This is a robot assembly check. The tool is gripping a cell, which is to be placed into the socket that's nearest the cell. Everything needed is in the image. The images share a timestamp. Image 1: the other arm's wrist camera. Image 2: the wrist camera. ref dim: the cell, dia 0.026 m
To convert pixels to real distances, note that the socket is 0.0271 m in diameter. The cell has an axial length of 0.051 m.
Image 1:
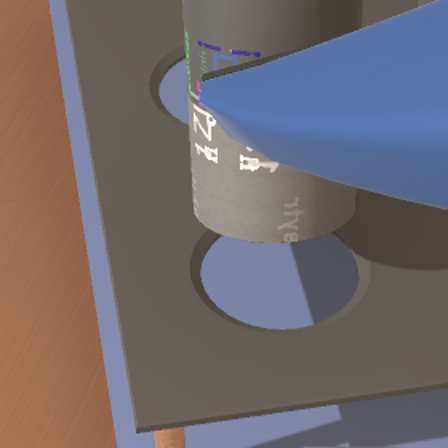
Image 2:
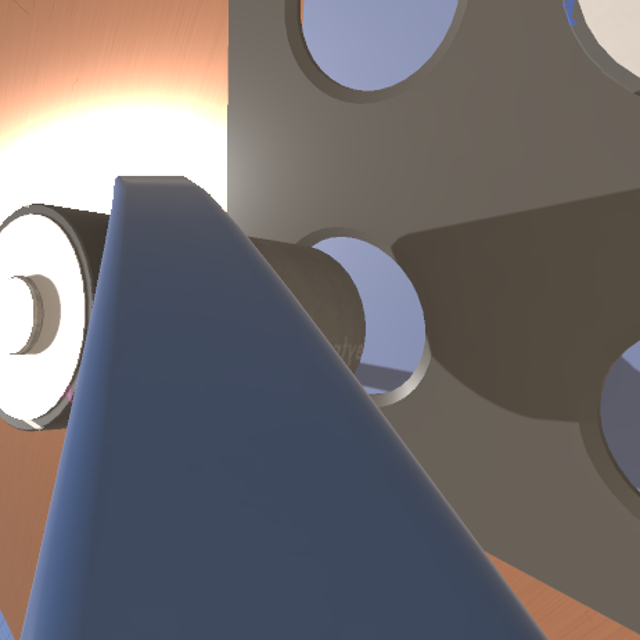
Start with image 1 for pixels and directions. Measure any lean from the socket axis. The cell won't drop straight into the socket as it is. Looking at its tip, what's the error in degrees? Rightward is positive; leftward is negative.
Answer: +2°
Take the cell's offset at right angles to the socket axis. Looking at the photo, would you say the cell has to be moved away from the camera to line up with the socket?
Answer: No
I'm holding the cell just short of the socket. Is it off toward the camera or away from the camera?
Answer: It's off away from the camera.
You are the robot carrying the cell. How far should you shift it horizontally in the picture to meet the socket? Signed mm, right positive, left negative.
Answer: +1.3 mm
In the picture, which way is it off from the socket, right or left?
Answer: left
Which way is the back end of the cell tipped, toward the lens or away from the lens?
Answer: Away from the lens
